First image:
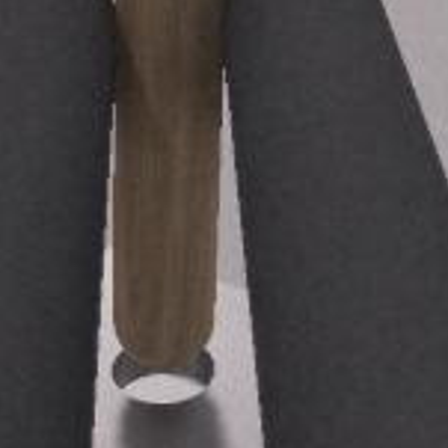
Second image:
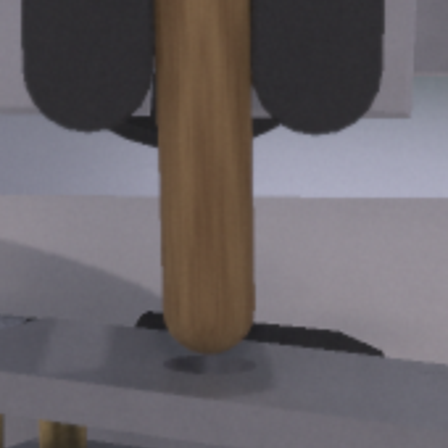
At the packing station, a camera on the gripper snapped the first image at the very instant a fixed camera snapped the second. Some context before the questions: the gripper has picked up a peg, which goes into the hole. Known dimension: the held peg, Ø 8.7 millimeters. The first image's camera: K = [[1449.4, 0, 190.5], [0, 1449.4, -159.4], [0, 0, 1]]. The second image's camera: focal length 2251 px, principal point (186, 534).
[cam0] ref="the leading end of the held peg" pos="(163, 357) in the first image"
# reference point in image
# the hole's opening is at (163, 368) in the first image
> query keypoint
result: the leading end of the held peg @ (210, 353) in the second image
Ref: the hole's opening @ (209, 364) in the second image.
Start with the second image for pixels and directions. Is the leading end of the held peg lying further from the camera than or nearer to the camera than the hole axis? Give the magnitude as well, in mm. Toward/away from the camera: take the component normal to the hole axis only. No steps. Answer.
0.0 mm
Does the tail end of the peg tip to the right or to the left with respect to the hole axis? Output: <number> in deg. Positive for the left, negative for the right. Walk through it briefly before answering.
Tip at (210, 353)
30 mm back along its center line: (202, 28)
If it were straight, that would be at (215, 28)
The difference has a component of 12.5 px to the left
At about 10.96 px/mm, that's 12.5 / 10.96 = 1.1 mm
Its tail end leans asin(1.1 / 30) = 2° that way, so its tip points to the right
=> 2
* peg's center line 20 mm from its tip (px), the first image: (167, 152)
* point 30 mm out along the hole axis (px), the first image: (155, 51)
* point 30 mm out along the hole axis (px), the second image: (214, 41)
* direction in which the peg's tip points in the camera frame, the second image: [0.03, 0.97, 0.25]
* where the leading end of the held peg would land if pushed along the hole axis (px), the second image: (209, 364)
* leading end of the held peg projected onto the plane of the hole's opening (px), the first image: (163, 368)
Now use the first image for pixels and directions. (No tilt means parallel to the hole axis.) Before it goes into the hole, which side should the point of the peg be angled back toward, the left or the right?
It should be angled back toward the right.
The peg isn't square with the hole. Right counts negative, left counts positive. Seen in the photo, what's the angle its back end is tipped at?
-2°
